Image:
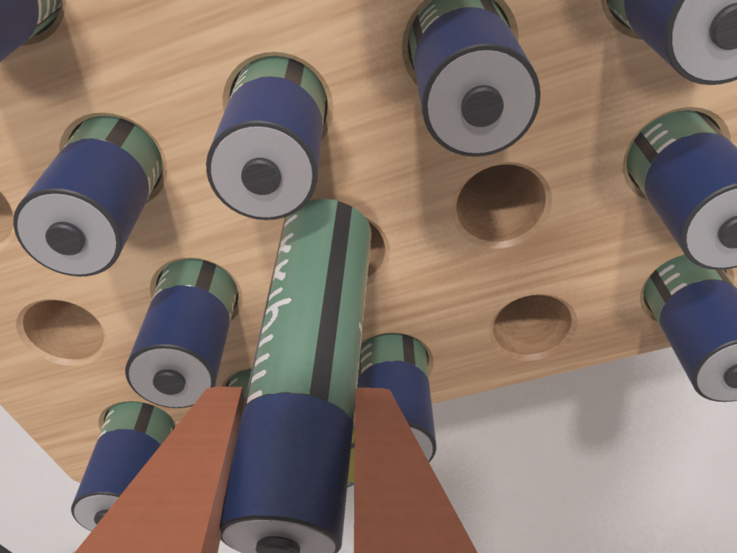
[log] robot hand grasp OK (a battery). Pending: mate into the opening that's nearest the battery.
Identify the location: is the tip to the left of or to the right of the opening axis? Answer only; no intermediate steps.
Left
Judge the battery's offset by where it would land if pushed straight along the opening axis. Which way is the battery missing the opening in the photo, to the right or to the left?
It's missing it to the left.
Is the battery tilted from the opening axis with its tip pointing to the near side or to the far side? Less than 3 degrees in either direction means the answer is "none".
Near side
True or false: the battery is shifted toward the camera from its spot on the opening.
True
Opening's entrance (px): [342, 253]
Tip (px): [327, 229]
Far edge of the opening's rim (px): [340, 287]
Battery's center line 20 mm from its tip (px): [311, 330]
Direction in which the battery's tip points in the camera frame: [0.07, -0.76, 0.65]
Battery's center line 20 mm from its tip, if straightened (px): [321, 308]
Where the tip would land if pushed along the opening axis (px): [328, 207]
